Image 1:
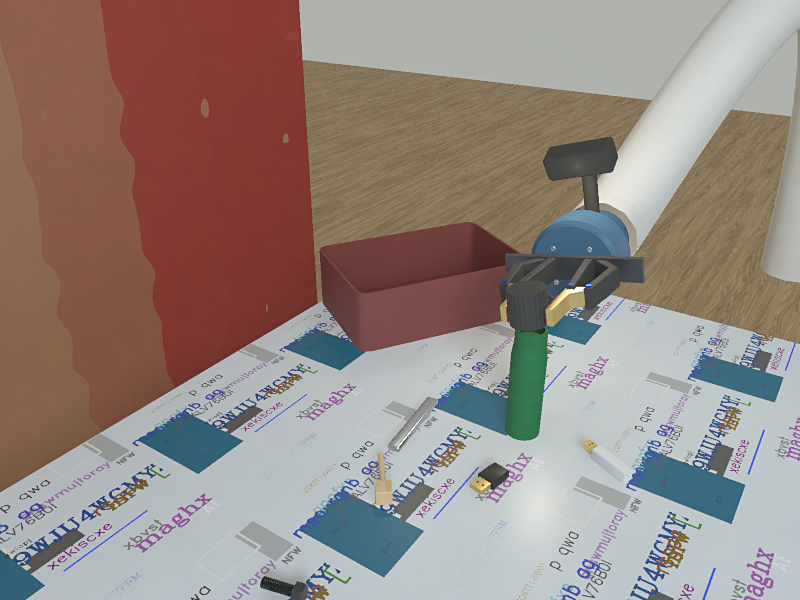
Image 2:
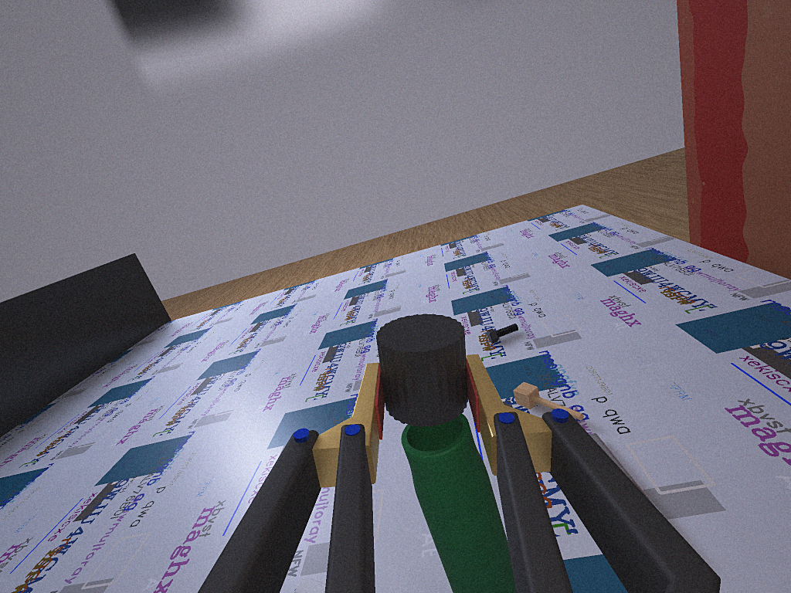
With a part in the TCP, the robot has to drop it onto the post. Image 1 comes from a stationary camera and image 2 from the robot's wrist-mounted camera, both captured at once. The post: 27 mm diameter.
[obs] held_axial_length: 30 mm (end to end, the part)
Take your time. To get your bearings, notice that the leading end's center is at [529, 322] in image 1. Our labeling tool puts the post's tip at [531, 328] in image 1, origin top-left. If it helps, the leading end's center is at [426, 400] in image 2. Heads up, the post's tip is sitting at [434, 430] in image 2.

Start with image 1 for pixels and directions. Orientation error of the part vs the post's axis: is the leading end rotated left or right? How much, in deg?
10.5° right
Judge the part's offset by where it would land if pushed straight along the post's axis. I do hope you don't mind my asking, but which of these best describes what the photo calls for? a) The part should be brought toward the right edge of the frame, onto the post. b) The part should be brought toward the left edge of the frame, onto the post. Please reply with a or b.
a
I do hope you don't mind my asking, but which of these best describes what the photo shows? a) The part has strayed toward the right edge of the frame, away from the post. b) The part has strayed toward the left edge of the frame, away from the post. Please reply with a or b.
b
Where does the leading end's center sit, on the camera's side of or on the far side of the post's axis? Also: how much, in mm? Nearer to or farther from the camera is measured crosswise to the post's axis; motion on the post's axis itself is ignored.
6 mm to the camera's side
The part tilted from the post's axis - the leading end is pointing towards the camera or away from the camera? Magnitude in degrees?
3.7° towards
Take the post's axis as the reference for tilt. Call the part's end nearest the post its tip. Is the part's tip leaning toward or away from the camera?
It's leaning toward the camera.
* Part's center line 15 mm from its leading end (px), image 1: [528, 305]
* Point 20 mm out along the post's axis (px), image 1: [533, 307]
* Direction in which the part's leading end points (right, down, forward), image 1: [0.17, 0.92, 0.36]
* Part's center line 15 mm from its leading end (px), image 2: [423, 366]
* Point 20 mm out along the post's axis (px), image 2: [420, 387]
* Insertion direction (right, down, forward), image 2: [0.29, 0.90, 0.32]
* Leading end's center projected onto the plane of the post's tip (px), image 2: [432, 419]
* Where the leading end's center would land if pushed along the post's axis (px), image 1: [528, 332]
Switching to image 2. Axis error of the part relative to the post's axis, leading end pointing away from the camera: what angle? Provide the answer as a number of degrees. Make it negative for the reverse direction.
1.5
